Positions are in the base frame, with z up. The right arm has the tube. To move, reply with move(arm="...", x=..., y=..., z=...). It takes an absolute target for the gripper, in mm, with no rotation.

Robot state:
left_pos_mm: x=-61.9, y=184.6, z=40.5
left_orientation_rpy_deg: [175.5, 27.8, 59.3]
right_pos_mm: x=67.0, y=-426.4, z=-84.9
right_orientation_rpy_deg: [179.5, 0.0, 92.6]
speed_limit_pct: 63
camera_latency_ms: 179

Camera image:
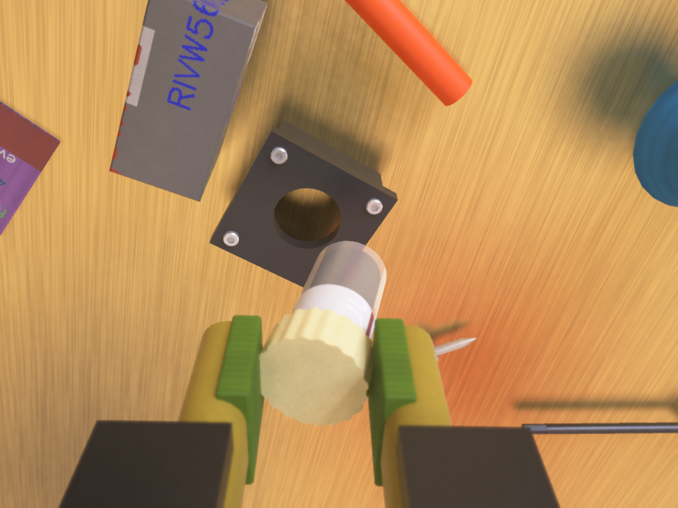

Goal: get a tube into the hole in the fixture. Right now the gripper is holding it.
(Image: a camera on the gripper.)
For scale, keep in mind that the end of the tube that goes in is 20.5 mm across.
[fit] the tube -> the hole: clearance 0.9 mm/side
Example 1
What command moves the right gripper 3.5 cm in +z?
move(arm="right", x=67.0, y=-426.4, z=-49.9)
